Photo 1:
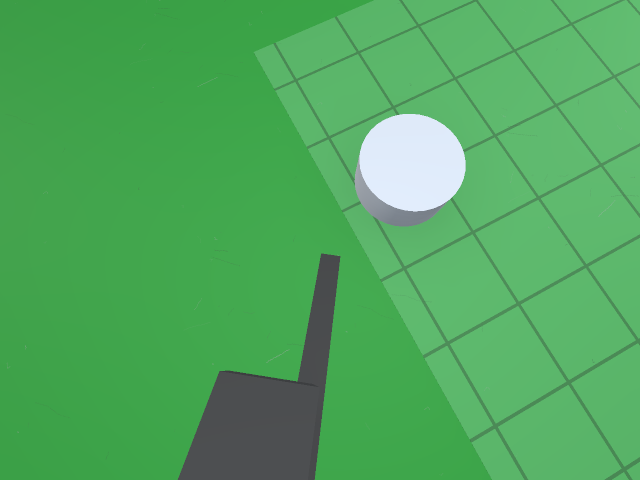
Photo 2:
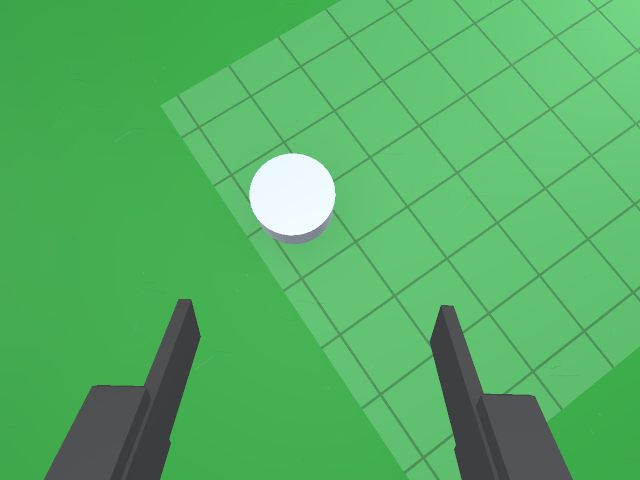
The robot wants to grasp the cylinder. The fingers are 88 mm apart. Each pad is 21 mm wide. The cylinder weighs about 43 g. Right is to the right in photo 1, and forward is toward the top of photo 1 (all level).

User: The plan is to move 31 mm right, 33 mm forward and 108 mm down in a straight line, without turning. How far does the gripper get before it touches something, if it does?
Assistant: About 92 mm
